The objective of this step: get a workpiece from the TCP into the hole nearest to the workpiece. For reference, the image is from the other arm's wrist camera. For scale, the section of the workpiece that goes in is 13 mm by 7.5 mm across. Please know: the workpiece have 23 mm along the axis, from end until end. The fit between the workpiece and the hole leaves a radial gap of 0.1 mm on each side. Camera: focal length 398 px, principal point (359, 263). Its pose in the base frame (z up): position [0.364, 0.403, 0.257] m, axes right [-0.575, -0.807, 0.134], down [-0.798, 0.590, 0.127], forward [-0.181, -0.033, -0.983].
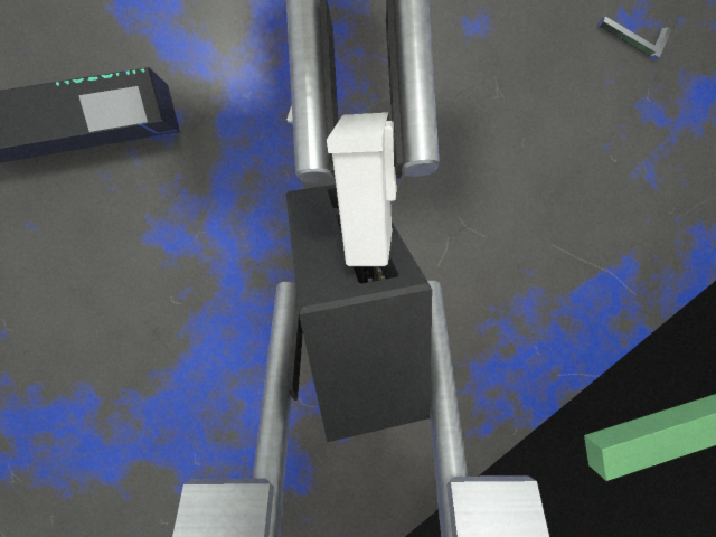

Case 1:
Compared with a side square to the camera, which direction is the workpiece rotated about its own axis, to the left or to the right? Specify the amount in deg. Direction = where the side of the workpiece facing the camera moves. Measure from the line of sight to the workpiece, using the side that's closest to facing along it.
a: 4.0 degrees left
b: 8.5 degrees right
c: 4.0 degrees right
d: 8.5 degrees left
d

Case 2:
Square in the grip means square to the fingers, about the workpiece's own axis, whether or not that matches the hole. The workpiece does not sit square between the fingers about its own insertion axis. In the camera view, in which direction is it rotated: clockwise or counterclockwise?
Clockwise

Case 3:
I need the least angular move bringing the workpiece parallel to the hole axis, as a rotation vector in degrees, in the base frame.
[0, 0, 0]

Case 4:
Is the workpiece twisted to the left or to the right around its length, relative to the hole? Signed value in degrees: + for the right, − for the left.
-18.6

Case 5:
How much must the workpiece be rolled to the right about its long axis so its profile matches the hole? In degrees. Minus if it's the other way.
18.6

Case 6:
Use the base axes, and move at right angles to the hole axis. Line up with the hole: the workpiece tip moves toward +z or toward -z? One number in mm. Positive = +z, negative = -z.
-1.4

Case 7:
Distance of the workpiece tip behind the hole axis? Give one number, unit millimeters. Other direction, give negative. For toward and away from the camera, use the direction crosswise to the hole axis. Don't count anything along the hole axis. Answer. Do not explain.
-1.6

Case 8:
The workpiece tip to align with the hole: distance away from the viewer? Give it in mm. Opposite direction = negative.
1.6

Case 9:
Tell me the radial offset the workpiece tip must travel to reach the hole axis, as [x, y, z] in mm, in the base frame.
[0.5, -0.5, -1.4]

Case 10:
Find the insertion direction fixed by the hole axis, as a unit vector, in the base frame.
[-0.81, 0.40, -0.42]
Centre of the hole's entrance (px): (371, 261)
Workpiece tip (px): (370, 247)
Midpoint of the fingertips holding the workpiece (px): (367, 174)
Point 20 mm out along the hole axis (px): (363, 163)
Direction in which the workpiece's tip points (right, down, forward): [0.08, 0.83, 0.55]
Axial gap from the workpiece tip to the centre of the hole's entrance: 4.2 mm
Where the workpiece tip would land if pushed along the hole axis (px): (371, 266)
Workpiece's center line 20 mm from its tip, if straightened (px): (361, 141)
